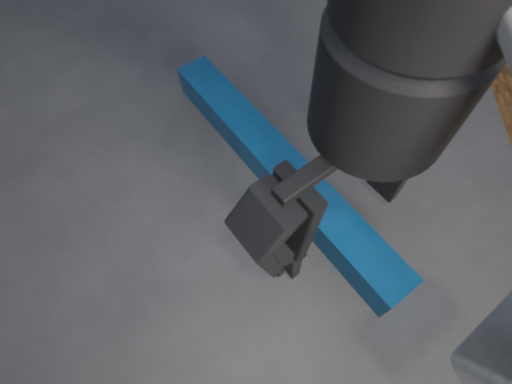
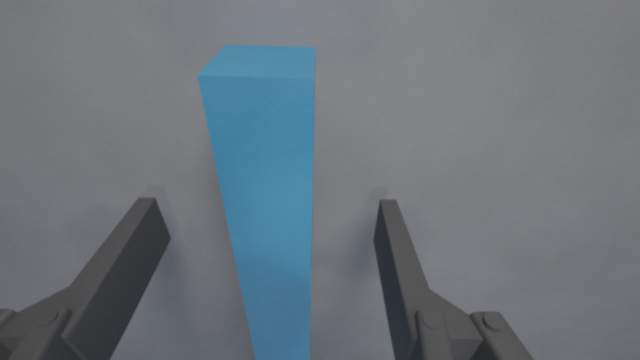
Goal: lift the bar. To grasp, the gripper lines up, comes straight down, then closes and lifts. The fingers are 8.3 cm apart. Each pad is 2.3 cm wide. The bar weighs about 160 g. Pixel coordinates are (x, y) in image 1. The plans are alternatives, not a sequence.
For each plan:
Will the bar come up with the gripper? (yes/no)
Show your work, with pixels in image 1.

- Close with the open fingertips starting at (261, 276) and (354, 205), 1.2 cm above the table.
Way in: clear.
The fingers overlap it by 1.6 cm from their tips.
Width at the pads: 2.9 cm
Once gripped, the pads press on it about 5° from head-on.
Weight: about 160 g
Center of mass: (278, 167), 5.7 cm horizontally from the middle of where it's gripped
The pads can hold that.
Answer: yes

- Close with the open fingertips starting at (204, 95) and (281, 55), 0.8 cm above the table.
Way in: a finger hits the bar at (187, 74).
Answer: no

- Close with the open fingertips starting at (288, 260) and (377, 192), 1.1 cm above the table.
Way in: clear.
The fingers overlap it by 1.6 cm from their tips.
Width at the pads: 2.6 cm
Once gripped, the pads press on it head-on.
Weight: about 160 g
Center of mass: (278, 167), 5.9 cm horizontally from the middle of where it's gripped
The pads can hold that.
Answer: yes

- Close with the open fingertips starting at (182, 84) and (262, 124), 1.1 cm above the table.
Way in: a finger hits the bar at (178, 71).
Answer: no
